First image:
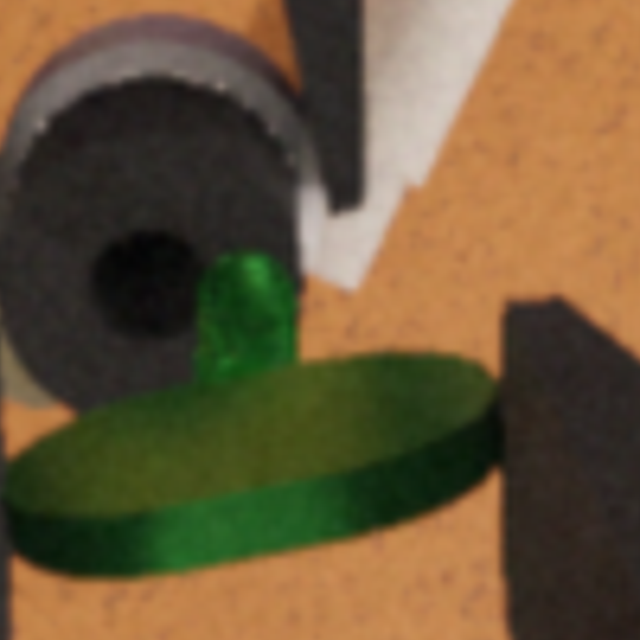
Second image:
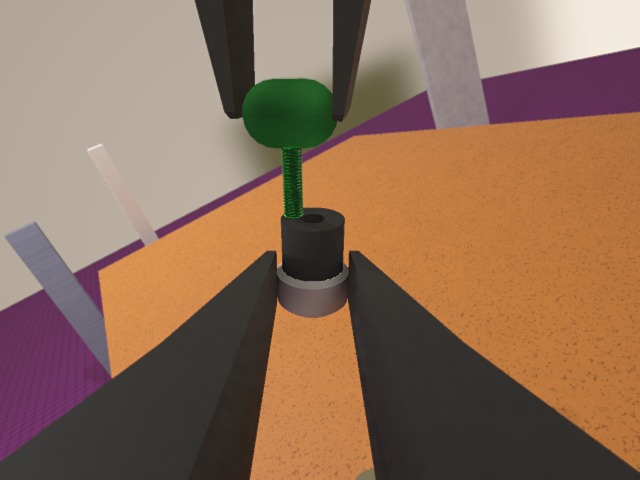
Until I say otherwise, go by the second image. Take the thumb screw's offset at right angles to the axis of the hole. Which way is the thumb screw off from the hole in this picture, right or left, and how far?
Left, 4.7 mm

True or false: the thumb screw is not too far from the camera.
False

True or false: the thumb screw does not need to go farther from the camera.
True

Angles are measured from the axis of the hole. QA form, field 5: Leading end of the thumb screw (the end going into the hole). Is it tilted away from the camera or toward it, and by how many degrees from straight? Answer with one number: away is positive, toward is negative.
2°
